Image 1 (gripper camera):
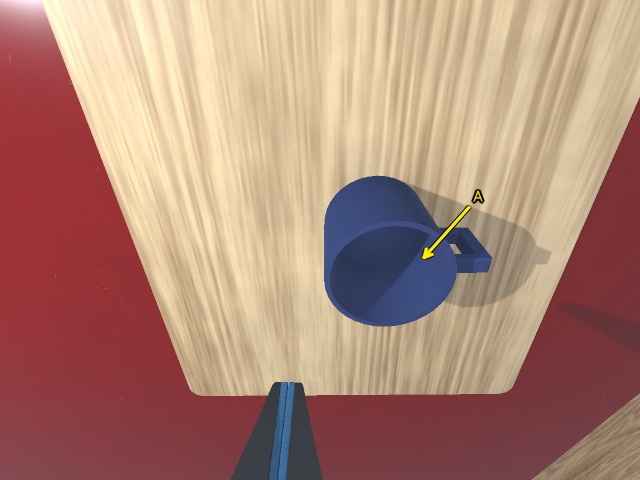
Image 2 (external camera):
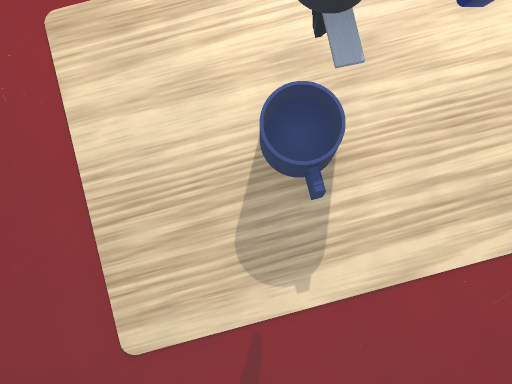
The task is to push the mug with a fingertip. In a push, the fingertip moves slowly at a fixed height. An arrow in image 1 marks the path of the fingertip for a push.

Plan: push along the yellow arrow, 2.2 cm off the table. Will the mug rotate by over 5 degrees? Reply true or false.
true
